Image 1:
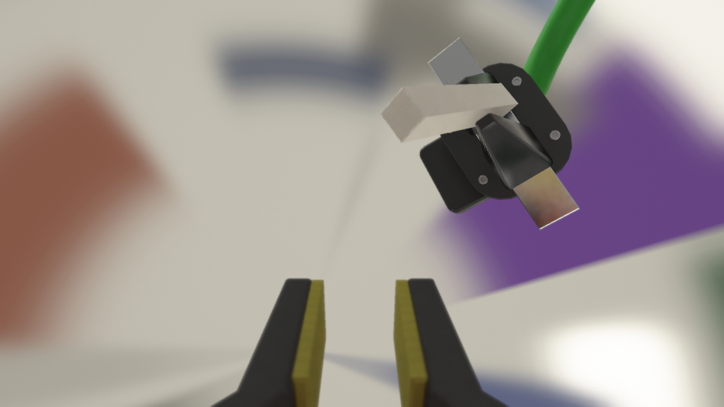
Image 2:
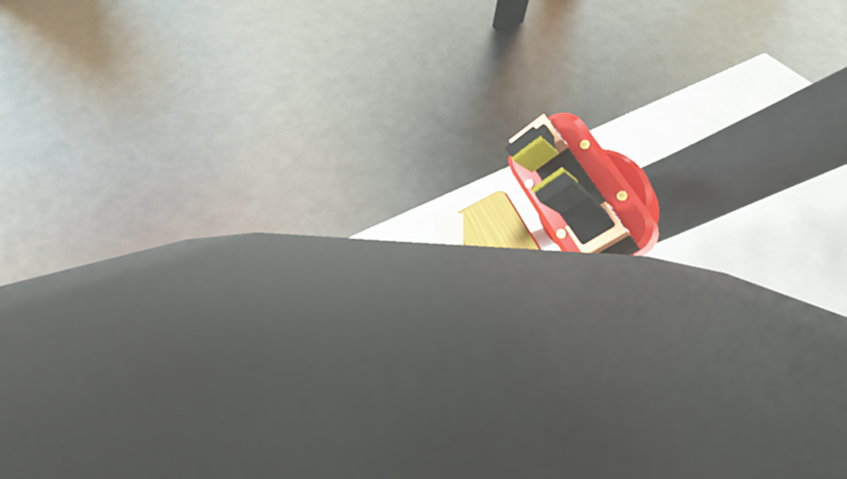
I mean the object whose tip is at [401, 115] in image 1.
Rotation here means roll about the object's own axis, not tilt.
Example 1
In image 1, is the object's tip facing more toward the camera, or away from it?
toward

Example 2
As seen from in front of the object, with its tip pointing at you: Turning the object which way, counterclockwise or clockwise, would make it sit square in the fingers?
clockwise

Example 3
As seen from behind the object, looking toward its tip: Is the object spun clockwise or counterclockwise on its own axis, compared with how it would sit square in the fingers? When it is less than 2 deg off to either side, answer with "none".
clockwise

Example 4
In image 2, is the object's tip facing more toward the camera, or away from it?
away

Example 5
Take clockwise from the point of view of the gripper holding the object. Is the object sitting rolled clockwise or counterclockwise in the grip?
clockwise

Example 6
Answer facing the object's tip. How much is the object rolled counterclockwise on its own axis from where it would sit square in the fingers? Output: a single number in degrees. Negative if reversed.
4
